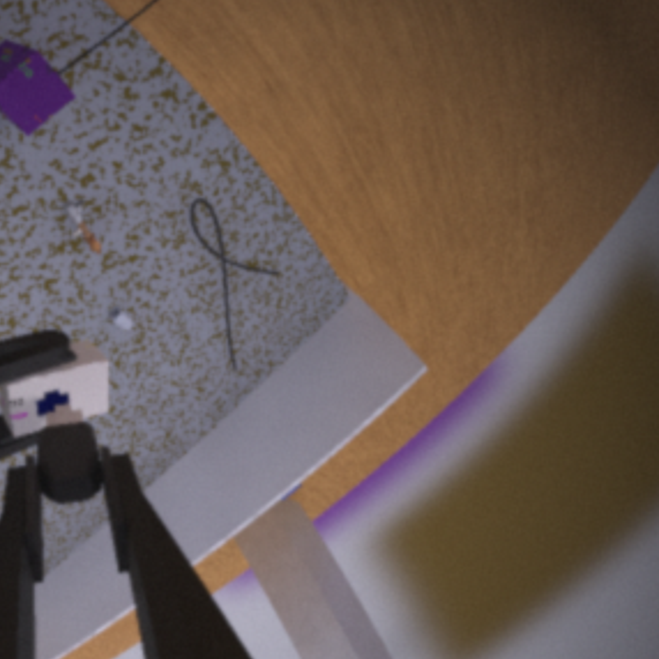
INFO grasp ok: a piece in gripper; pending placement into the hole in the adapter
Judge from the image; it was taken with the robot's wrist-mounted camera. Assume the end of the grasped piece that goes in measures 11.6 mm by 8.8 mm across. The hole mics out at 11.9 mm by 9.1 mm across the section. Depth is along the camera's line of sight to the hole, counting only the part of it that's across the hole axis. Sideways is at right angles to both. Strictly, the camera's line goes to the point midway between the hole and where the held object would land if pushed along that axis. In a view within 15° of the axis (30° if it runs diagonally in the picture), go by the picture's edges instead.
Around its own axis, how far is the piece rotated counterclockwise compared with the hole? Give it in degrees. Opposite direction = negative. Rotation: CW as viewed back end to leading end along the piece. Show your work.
Across its leading end, its midline runs from (47, 422) to (82, 417)
Matched to the hole, that would run from (47, 421) to (82, 418)
So it's rolled about 2° counterclockwise
Answer: 2
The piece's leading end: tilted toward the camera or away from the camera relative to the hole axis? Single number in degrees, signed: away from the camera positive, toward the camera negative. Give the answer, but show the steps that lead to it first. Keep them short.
Leading end at (64, 419)
30 mm back along its center line: (69, 470)
If it were straight, that would be at (102, 477)
The difference has a component of 18.9 px toward the camera
At about 2.46 px/mm, that's 18.9 / 2.46 = 7.7 mm
Its back end leans asin(7.7 / 30) = 15° that way, so its leading end points away from the camera
Answer: 15
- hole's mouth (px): (52, 404)
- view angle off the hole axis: 38 deg
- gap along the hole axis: 11.9 mm
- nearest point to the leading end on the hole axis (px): (65, 423)
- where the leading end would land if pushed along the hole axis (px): (52, 401)
